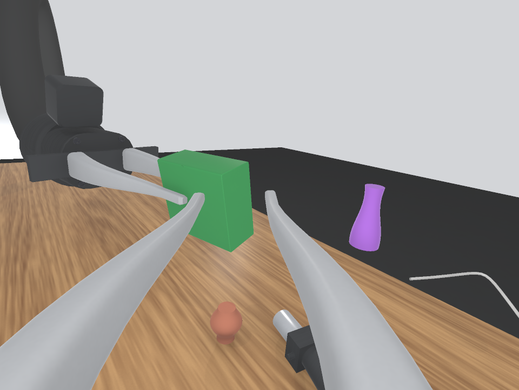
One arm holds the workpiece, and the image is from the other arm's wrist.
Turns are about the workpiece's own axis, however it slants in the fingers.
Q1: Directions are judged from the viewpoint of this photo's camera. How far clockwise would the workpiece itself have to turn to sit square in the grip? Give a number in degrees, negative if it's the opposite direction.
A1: 11
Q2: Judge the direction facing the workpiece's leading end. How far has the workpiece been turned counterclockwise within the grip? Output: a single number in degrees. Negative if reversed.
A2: 11
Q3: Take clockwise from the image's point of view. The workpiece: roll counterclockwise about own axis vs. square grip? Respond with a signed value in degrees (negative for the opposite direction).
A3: 11
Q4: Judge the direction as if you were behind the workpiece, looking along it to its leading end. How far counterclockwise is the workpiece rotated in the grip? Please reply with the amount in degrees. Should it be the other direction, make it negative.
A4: -11
